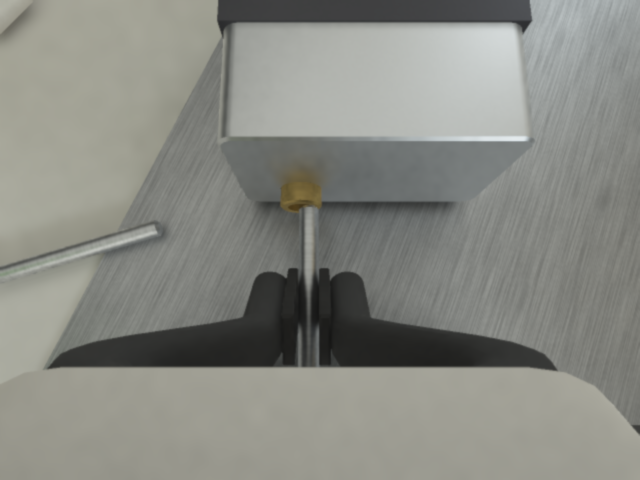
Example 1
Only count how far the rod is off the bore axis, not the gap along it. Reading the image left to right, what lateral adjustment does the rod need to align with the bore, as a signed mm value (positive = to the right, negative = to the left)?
-1.8 mm
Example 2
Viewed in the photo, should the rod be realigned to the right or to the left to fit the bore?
Left
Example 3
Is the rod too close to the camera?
Yes.
